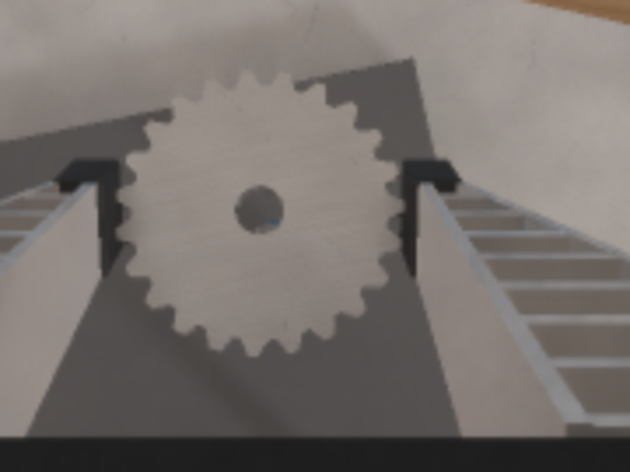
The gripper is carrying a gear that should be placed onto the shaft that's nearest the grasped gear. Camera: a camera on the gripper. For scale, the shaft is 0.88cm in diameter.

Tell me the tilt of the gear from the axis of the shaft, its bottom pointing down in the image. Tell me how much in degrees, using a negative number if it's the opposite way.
2
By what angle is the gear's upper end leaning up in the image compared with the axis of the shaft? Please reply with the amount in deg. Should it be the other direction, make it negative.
2
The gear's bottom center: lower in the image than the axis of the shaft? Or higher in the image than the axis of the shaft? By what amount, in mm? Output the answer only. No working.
higher, 1 mm
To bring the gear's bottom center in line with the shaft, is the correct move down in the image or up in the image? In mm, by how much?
down, 1 mm
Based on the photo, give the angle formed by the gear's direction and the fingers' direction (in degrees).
25°
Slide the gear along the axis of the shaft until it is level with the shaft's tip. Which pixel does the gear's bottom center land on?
[271, 233]
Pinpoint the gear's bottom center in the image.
[261, 215]
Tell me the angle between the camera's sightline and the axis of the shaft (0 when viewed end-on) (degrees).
5°
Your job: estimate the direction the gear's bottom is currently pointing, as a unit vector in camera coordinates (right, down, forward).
[0.00, 0.16, 0.99]
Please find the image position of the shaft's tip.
[271, 239]
